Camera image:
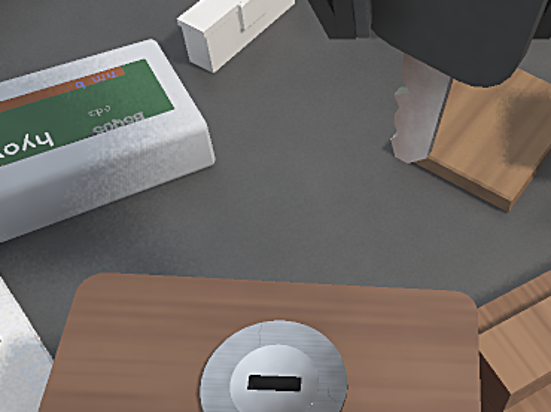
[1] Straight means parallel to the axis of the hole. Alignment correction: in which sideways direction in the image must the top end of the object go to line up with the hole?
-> Left
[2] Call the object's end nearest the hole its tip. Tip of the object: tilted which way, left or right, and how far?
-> 6° to the left
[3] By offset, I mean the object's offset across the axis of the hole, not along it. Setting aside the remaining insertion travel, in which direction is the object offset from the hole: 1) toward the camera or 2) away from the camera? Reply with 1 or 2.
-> 2
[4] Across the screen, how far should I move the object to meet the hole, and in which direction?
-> 20.7 mm to the left
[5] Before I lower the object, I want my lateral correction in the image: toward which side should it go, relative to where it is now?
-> The left.
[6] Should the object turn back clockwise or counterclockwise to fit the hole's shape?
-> counterclockwise
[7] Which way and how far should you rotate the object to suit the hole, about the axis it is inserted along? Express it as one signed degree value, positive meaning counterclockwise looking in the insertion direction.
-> +27°
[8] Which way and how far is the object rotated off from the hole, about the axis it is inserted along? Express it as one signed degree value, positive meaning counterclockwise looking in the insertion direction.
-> -27°
